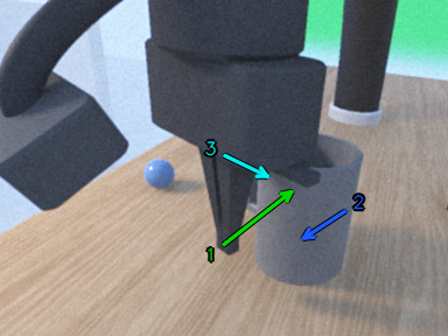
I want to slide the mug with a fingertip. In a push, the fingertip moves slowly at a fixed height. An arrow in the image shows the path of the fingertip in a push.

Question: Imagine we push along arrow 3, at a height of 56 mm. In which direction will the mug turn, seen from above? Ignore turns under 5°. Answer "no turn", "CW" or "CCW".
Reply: no turn

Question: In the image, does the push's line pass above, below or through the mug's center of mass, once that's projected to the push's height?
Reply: Through it

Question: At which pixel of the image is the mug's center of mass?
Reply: (297, 209)

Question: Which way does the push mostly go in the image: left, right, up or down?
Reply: right

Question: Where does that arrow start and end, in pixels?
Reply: From (224, 155) to (267, 176)
